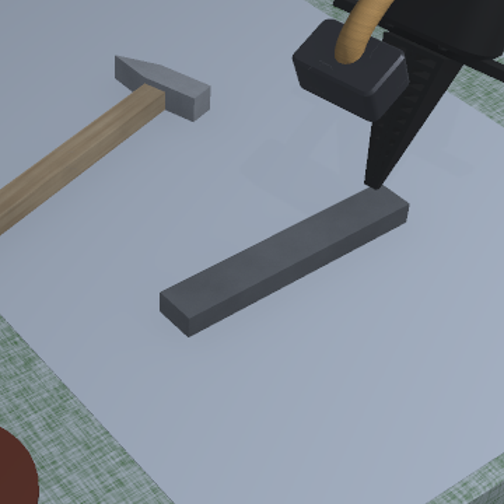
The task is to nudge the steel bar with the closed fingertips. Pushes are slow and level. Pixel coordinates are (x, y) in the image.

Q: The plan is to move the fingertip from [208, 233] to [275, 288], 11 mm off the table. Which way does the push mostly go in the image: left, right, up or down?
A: right

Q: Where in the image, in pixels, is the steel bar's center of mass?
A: [289, 255]

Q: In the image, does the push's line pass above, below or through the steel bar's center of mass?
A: Below it

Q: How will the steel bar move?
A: It slides, and turns counterclockwise by about 25° (seen from above).
